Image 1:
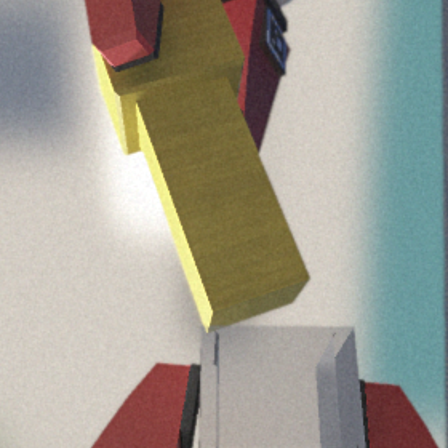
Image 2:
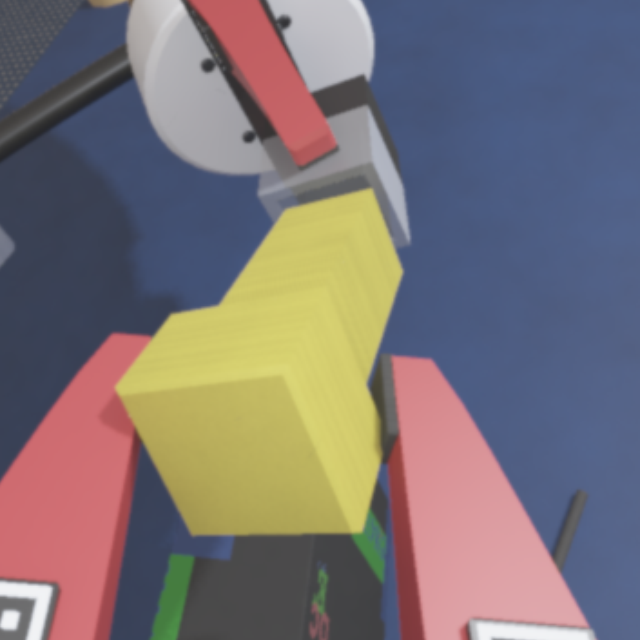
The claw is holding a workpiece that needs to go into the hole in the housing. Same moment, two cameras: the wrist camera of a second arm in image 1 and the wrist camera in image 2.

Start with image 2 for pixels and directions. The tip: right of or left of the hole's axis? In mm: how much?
Right, 2 mm
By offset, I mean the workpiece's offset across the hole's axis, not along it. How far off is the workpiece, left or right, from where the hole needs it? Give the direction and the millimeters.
2 mm right
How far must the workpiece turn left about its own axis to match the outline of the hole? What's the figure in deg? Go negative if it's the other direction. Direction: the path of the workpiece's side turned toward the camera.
-1
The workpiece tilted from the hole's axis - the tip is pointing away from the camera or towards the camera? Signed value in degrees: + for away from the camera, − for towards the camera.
17
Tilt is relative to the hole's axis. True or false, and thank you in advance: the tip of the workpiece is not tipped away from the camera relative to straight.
False
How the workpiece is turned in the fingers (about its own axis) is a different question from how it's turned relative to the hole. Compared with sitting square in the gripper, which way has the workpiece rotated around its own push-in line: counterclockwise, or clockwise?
It has rotated counterclockwise, by 28 degrees.
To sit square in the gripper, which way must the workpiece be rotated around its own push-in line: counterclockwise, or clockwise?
It must be rotated clockwise, by 28 degrees.
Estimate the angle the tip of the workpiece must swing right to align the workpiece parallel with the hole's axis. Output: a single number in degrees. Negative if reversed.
-14
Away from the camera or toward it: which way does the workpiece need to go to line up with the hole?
away
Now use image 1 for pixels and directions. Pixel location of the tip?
(256, 307)
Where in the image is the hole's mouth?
(270, 349)
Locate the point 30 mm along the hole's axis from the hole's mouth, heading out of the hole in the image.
(266, 230)
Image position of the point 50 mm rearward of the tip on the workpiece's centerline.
(186, 127)
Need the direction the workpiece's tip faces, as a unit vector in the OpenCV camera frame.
[0.35, 0.89, -0.28]
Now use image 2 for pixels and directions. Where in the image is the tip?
(343, 240)
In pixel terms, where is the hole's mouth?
(335, 221)
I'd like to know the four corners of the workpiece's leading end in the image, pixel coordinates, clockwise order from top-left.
(285, 209), (371, 188), (402, 271), (317, 287)
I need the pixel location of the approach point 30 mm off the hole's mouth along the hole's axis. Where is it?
(338, 308)
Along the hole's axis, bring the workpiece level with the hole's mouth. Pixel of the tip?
(342, 210)
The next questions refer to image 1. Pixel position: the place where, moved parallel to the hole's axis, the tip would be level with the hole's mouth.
(257, 352)
